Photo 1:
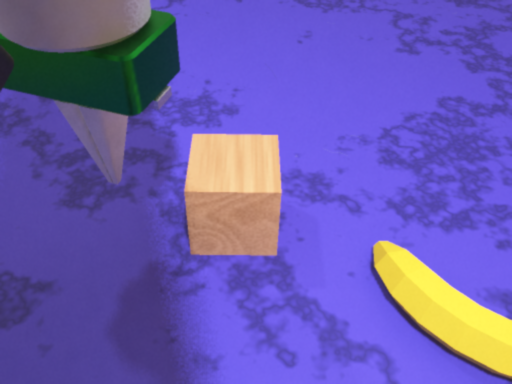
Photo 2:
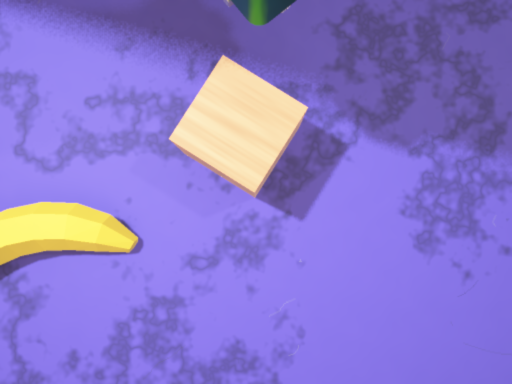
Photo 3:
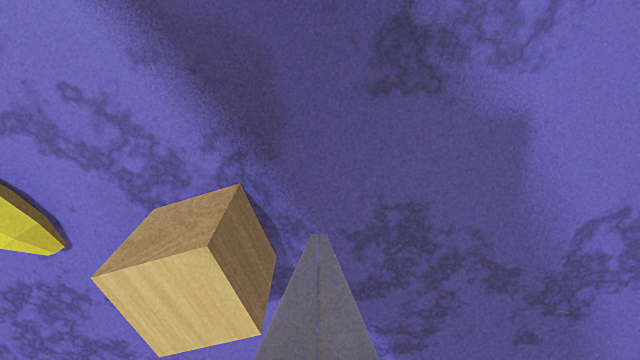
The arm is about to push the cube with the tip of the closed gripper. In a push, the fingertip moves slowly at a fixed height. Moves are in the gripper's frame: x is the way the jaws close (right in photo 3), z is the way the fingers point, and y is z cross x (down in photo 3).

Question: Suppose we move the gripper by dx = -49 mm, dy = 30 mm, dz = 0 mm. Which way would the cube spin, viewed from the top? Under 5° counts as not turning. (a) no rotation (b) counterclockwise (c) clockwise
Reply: a
